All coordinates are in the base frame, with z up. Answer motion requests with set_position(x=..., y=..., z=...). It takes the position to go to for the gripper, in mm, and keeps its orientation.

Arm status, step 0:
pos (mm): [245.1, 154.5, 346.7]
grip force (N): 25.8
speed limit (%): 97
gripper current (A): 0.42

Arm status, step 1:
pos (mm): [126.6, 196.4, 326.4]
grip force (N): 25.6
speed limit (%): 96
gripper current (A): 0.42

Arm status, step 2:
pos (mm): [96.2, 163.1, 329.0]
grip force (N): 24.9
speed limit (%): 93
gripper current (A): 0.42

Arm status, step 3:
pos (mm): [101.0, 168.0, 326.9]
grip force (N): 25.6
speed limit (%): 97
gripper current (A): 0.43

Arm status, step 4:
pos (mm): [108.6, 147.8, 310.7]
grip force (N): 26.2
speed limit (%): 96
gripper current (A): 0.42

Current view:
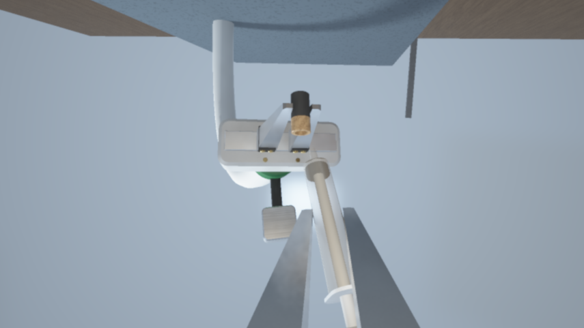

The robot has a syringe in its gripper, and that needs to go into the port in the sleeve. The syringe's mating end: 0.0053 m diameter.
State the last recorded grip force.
26.2 N

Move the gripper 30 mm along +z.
set_position(x=108.6, y=147.8, z=340.7)
